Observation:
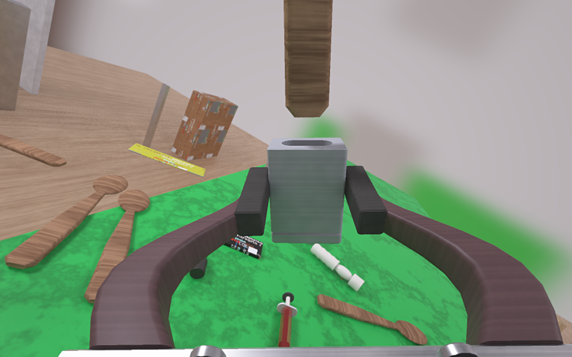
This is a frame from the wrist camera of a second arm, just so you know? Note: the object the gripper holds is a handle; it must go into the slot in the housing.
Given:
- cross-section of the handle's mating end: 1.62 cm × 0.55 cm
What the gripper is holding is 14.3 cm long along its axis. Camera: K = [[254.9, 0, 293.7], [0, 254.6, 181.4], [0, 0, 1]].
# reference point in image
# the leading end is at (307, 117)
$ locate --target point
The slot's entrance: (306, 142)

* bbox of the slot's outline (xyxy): [281, 140, 332, 145]
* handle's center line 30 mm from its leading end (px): (308, 25)
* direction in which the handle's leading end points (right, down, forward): [0.01, 0.94, 0.33]
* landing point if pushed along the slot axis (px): (306, 144)
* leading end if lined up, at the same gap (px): (307, 116)
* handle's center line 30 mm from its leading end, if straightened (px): (307, 24)

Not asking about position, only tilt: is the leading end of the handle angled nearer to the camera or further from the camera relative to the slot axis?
nearer

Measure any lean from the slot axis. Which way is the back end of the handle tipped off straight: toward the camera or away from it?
The back end is tipped away from the camera.

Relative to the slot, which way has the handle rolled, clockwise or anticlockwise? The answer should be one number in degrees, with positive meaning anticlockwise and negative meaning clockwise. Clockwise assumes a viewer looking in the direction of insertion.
10
